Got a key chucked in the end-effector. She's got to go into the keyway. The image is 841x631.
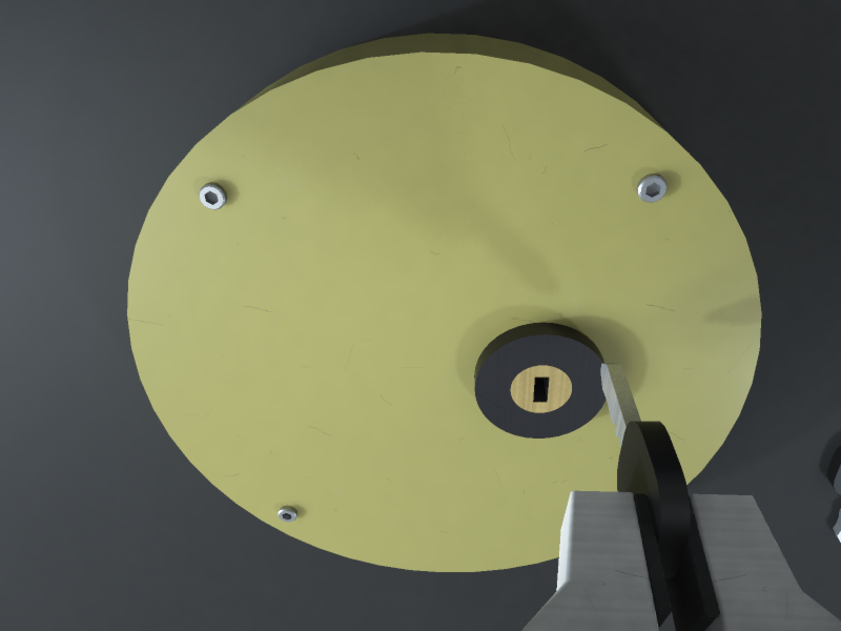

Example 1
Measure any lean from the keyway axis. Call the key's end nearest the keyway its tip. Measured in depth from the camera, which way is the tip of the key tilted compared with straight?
Toward the camera

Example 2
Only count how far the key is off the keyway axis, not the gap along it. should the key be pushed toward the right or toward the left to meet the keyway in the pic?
toward the left

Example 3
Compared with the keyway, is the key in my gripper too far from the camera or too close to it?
It's too close to the camera.

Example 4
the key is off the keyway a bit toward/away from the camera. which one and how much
toward, 7.3 mm

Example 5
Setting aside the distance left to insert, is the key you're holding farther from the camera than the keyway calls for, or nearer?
Nearer
